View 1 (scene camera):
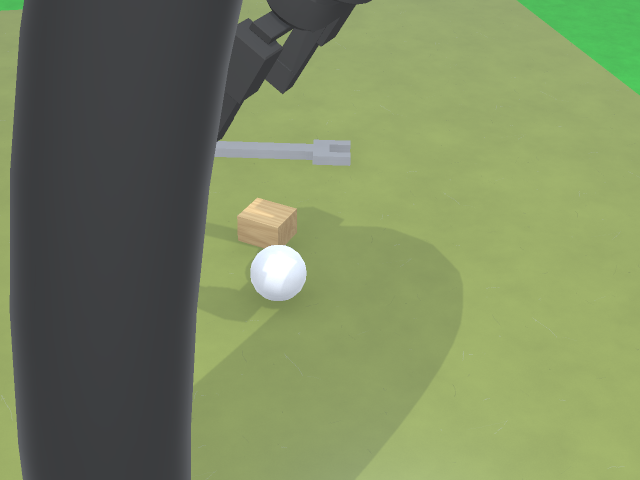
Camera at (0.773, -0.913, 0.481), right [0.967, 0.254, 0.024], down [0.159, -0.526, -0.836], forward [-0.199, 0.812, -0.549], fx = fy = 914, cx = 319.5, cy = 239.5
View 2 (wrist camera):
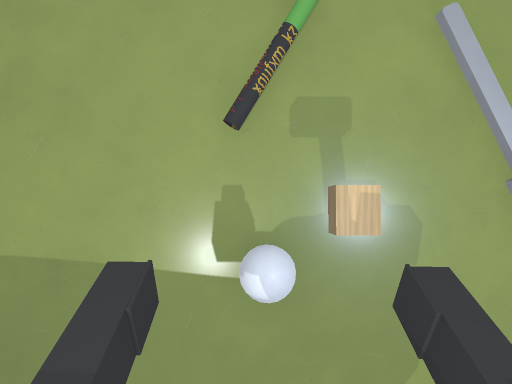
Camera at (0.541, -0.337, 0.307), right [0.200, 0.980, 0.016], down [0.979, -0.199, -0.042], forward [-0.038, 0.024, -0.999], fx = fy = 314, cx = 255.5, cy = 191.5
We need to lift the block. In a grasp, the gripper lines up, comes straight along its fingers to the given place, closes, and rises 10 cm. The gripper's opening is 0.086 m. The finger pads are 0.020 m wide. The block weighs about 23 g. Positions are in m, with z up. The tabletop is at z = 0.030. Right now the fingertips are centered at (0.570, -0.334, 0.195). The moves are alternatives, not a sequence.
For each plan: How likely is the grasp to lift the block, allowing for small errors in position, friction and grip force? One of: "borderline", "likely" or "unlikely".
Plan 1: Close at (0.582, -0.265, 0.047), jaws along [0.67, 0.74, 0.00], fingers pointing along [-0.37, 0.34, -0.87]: unlikely
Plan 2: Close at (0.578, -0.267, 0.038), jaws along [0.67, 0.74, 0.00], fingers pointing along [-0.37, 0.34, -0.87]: unlikely
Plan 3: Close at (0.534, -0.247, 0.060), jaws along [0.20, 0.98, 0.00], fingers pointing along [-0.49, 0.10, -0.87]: borderline
